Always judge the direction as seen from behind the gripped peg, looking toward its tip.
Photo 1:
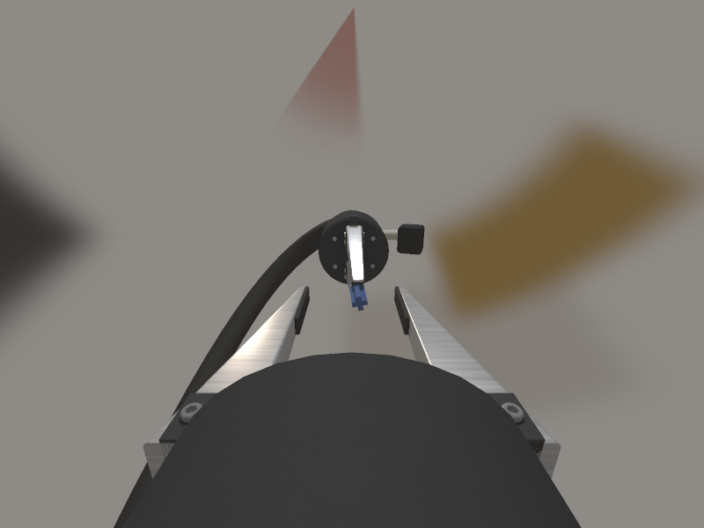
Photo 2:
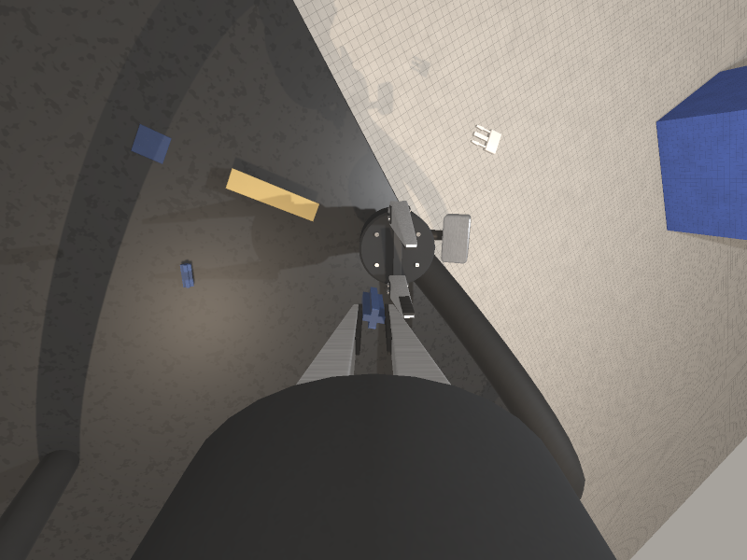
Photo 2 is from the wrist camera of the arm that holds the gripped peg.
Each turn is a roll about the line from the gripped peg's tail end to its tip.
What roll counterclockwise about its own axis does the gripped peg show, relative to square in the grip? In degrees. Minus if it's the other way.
-11
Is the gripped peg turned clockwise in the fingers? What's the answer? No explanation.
yes
